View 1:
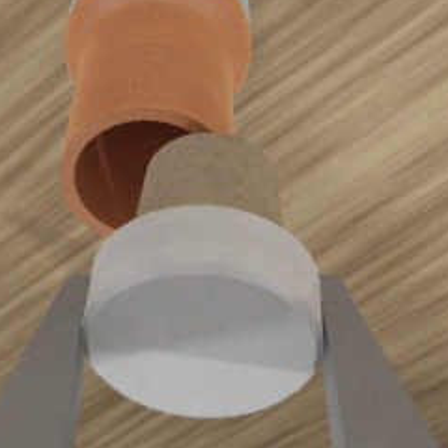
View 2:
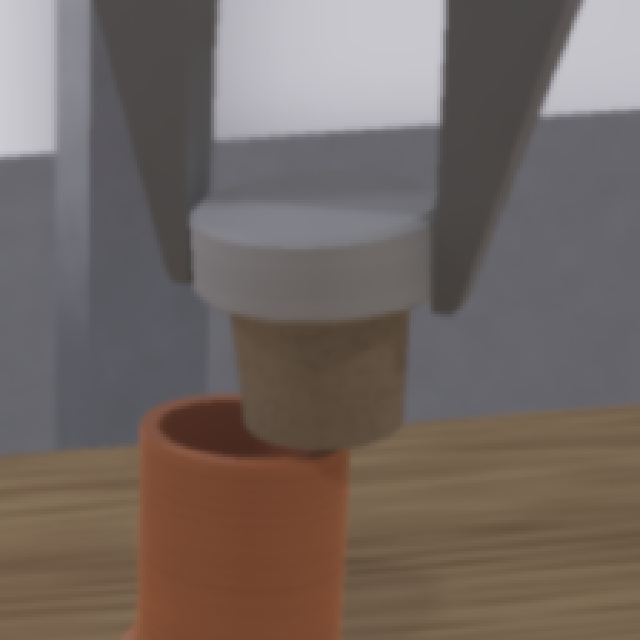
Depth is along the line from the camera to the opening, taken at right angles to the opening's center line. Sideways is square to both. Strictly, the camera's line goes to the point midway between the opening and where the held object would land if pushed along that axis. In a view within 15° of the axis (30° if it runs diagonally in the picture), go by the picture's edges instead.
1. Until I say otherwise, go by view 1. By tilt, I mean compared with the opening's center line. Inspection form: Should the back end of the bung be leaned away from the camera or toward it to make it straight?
The back end should be leaned 5° toward the camera.
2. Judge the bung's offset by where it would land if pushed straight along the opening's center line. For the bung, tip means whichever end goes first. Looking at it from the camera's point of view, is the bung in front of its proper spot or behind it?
front
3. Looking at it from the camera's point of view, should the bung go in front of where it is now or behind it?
behind
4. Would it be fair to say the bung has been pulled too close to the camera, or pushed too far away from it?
pulled
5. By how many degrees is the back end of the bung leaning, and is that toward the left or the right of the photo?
3°, toward the left.
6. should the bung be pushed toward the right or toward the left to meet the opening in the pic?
toward the left
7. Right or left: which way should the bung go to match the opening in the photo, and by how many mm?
Left, 10.7 mm
